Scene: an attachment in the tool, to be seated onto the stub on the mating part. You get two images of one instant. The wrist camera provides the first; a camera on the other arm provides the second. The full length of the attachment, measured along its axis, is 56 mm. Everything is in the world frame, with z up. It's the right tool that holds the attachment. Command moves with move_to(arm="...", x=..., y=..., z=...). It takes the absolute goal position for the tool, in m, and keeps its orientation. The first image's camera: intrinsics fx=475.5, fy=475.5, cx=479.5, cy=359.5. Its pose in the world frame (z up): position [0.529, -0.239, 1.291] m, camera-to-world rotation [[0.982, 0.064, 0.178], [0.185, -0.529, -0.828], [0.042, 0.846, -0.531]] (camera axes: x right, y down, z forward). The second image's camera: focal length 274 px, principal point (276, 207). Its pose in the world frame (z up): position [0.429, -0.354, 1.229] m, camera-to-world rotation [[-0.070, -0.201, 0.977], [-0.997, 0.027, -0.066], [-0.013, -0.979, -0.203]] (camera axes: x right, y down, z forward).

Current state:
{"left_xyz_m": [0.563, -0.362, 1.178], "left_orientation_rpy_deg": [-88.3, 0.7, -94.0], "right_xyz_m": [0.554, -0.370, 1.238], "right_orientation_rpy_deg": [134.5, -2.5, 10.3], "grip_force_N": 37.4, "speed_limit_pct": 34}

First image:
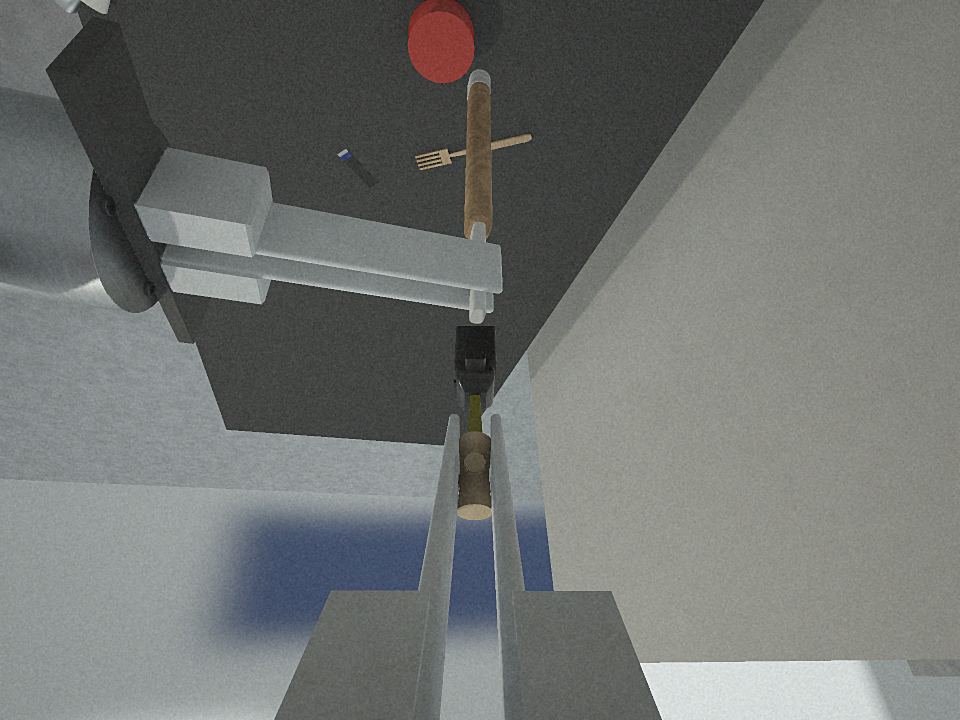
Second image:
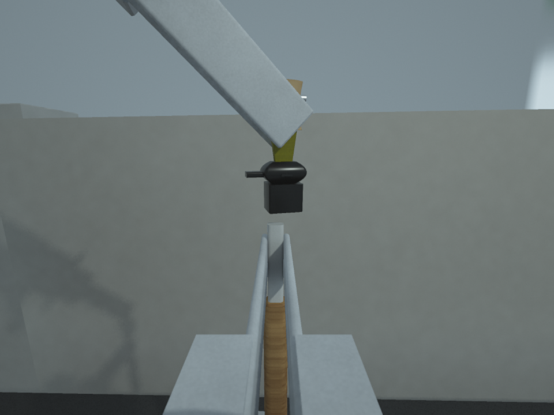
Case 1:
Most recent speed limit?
34%
